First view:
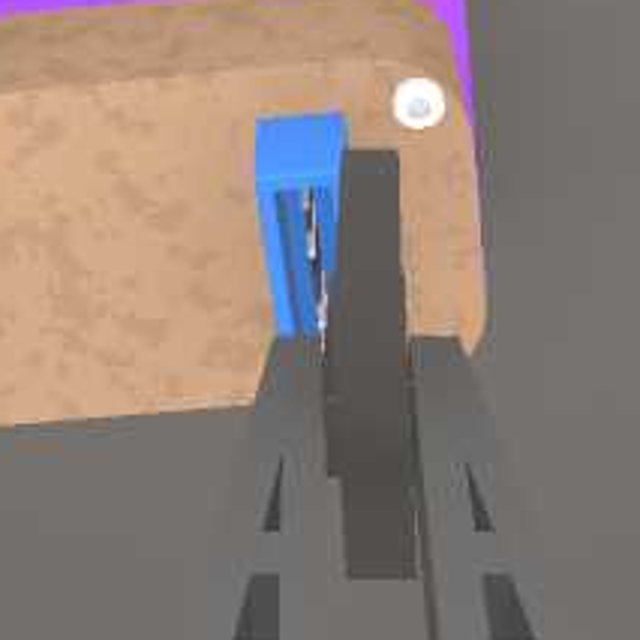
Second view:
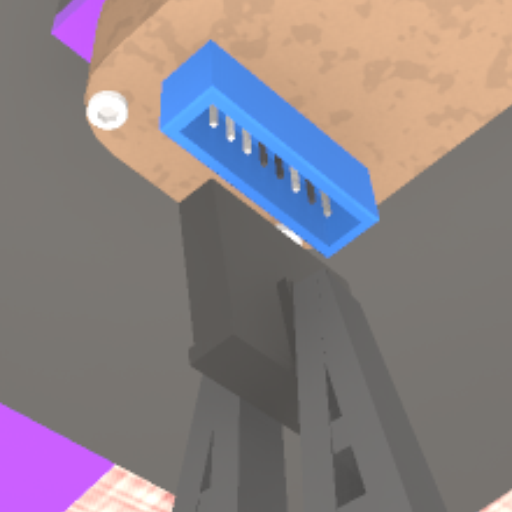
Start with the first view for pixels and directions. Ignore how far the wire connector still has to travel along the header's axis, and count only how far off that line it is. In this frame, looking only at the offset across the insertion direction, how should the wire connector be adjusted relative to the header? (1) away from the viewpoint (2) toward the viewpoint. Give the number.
1

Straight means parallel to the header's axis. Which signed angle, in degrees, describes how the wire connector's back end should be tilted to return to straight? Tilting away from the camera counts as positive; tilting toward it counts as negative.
+5°

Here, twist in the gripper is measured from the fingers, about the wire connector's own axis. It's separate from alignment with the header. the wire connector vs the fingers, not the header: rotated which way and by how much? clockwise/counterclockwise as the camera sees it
counterclockwise, 3°

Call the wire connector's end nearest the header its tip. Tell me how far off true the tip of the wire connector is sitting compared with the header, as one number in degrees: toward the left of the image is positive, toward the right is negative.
-3°

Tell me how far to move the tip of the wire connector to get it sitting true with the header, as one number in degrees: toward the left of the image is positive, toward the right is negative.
3°

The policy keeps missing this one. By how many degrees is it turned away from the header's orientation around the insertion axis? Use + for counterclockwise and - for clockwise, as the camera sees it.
-3°

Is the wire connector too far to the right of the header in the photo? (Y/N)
Y
